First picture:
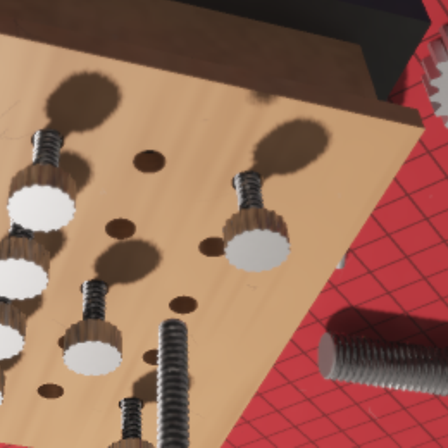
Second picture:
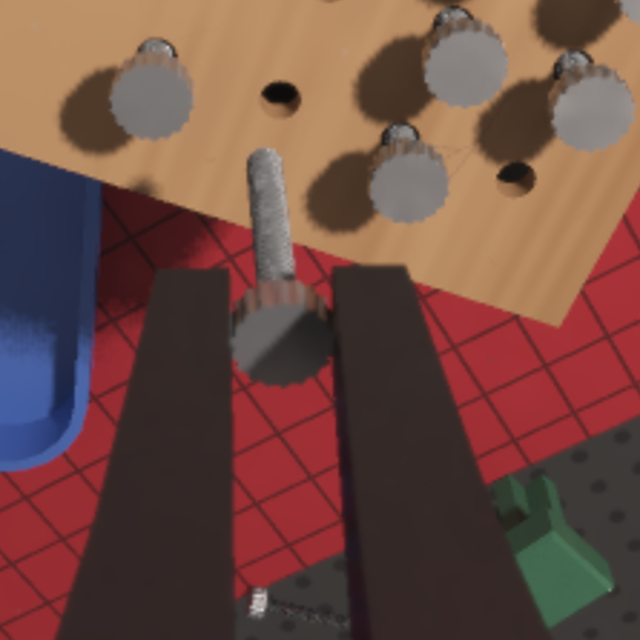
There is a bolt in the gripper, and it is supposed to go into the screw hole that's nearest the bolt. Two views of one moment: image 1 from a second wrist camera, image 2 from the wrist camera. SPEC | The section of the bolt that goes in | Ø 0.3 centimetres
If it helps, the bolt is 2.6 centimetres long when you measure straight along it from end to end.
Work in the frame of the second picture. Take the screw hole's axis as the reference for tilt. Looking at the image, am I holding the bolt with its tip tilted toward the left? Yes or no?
Yes
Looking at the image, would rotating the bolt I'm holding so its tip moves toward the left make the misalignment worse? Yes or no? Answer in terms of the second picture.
Yes
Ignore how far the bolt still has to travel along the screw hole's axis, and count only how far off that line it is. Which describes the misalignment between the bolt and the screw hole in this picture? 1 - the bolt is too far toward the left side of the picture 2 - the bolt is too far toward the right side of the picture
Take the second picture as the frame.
1
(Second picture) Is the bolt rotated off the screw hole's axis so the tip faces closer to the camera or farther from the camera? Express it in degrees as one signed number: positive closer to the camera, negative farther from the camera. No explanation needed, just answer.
2
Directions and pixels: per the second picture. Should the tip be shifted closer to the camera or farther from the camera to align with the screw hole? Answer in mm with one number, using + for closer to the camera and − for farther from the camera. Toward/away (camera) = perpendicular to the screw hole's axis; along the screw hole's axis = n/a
-3
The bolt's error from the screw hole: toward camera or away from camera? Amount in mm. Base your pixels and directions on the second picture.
Toward camera, 3 mm.
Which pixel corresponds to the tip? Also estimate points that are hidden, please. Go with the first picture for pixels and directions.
(173, 326)
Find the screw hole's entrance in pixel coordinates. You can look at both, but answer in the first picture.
(149, 161)
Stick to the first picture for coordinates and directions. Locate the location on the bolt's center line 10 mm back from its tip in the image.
(173, 421)
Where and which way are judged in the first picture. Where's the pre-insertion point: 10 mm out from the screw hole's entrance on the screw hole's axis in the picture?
(151, 231)
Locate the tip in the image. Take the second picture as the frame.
(263, 162)
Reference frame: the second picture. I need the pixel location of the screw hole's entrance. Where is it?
(280, 100)
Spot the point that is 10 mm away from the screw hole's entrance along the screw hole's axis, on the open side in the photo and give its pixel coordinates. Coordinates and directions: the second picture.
(282, 147)
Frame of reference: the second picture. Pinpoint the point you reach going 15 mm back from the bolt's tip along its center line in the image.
(274, 261)
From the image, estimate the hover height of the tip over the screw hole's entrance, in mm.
19
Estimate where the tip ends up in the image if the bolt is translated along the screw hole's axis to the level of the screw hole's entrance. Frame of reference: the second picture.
(261, 68)
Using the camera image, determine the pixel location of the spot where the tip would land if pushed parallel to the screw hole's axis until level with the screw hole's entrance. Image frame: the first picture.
(166, 180)
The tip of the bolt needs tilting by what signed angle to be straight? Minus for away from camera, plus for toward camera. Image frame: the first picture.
+2°
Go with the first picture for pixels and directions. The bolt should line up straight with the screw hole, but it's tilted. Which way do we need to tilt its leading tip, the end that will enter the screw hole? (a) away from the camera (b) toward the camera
b
